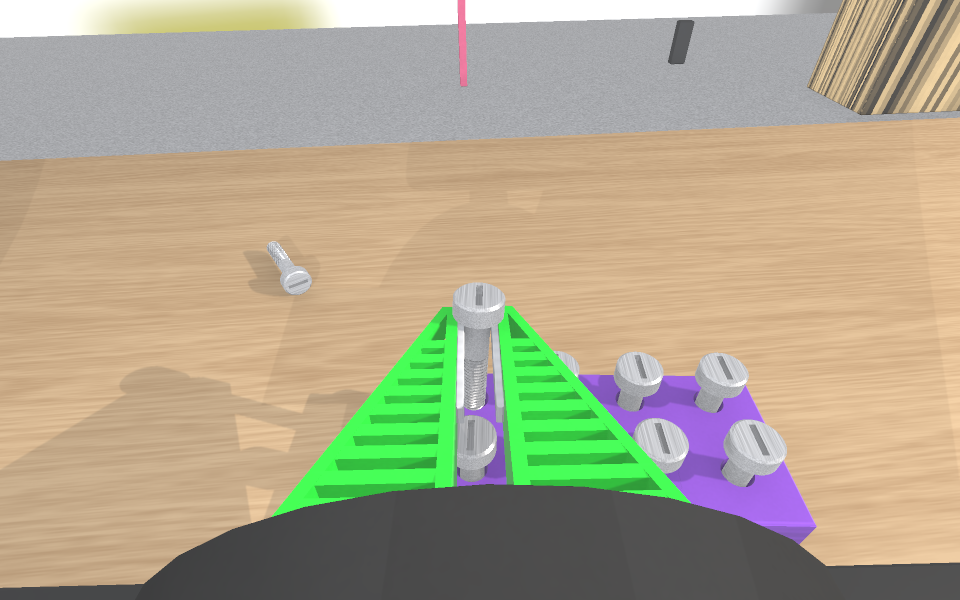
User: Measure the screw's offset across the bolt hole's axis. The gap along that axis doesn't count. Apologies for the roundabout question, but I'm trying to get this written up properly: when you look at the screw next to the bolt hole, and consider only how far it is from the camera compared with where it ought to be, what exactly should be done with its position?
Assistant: Move it farther from the camera

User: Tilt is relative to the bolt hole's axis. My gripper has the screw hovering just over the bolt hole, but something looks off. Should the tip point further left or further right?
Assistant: Further right.

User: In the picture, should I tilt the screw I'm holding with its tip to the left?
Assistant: No

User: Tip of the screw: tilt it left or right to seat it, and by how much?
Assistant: Right by 3°

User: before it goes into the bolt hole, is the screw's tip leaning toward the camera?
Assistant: yes
